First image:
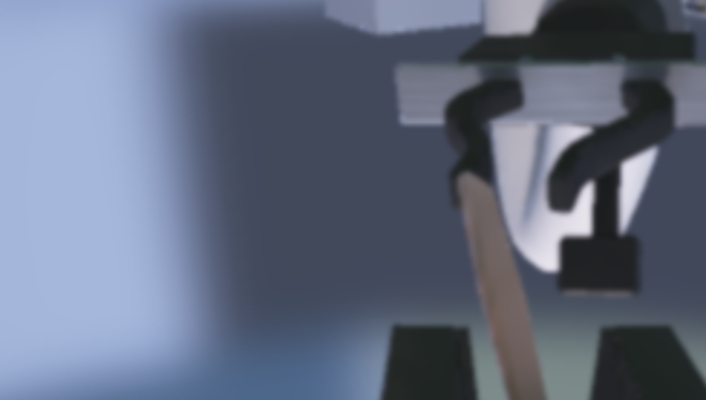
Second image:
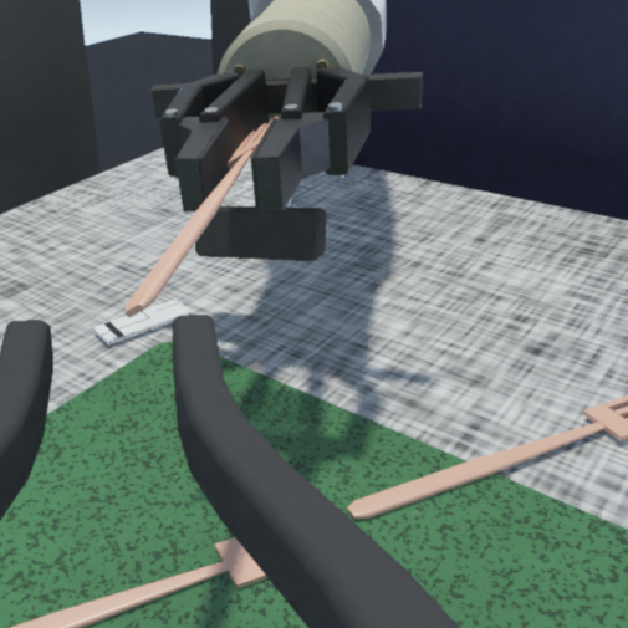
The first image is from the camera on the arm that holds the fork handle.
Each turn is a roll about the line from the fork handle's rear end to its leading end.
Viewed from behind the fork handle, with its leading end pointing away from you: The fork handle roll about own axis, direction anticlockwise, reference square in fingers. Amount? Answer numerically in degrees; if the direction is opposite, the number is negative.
-30
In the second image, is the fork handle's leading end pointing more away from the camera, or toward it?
Toward
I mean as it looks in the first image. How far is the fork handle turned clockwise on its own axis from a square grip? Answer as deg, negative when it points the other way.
30
